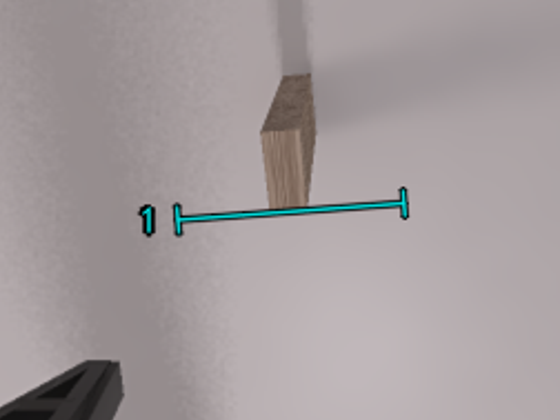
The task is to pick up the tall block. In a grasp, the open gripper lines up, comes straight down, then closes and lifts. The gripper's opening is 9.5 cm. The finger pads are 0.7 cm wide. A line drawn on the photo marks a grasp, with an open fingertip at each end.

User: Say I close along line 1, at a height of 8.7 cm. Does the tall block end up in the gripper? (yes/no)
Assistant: no
